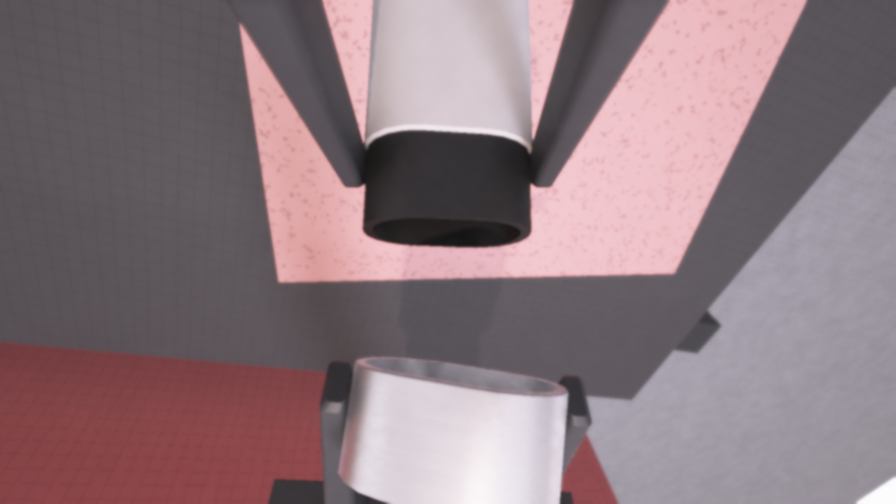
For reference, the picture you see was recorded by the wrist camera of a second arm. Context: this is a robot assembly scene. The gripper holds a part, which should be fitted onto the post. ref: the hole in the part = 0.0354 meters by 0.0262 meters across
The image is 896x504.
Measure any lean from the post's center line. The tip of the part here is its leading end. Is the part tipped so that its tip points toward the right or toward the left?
Its tip points toward the right.

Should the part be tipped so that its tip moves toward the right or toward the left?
Its tip should move toward the left.

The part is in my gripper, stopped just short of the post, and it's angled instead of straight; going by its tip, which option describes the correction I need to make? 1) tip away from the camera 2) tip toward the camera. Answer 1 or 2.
1

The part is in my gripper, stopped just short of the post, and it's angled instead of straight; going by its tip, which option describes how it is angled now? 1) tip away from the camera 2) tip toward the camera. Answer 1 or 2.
2

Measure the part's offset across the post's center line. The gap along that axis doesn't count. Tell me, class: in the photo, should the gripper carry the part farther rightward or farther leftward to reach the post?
It should carry it farther leftward.

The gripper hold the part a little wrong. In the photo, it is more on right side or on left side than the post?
Right side

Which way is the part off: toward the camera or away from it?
Toward the camera, 3 mm.

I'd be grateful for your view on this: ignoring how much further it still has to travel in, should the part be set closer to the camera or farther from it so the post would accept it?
farther
